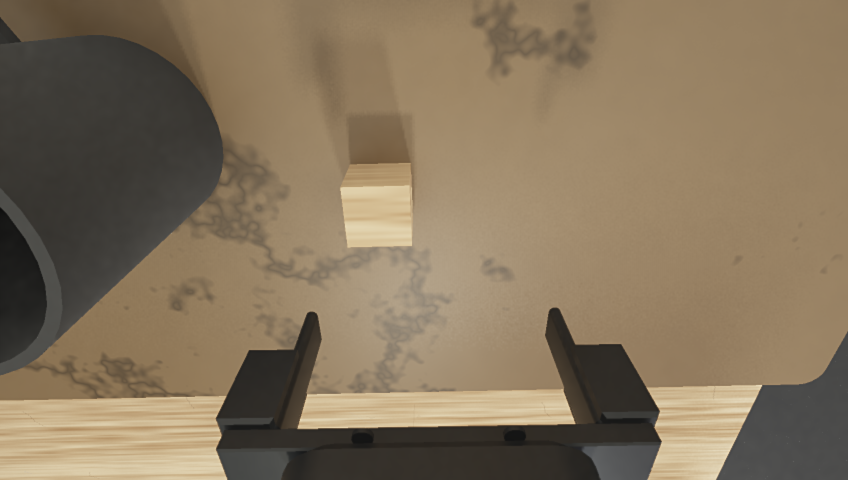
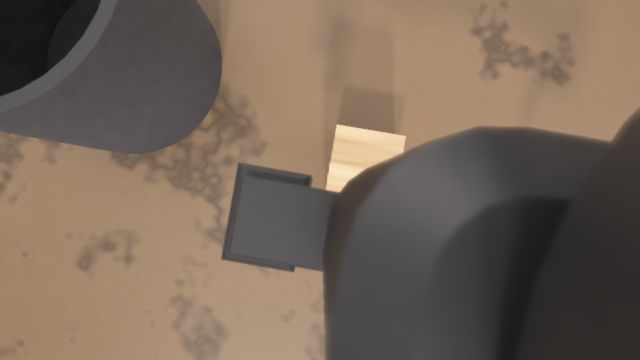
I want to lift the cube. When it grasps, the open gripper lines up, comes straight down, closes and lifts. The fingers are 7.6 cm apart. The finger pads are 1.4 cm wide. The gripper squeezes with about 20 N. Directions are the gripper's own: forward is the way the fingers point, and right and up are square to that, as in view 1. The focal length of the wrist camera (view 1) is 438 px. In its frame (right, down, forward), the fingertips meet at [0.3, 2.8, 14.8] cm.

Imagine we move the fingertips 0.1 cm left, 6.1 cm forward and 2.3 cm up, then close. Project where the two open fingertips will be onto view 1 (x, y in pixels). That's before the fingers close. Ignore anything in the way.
[339, 193] and [514, 190]

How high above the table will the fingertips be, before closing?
0.9 cm

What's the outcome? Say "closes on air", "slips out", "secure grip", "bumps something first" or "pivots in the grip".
secure grip
